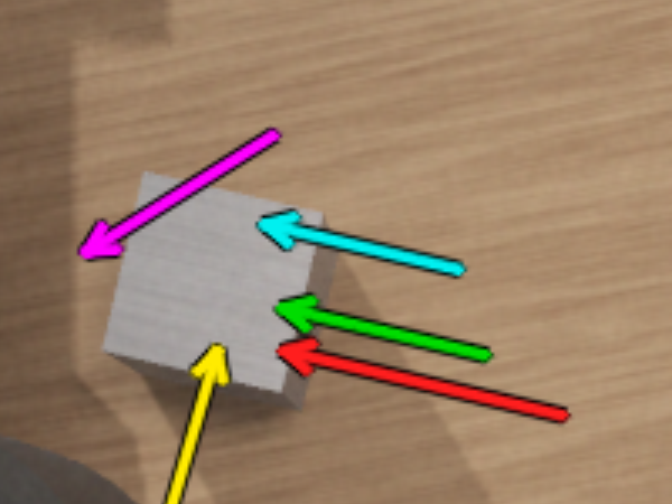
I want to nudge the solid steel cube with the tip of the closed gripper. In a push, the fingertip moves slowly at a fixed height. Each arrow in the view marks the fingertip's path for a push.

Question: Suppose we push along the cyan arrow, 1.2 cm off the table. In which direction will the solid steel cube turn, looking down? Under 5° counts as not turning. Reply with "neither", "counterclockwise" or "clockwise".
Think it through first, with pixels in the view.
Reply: The push goes from (458, 269) to (265, 224).
In the view, it goes mostly left.
The center of mass is at (226, 297). Projected to the push's height, it's at (229, 301).
The push's line passes above the center of mass.
Pushing left, above the center of mass, turns it counterclockwise.
Answer: counterclockwise
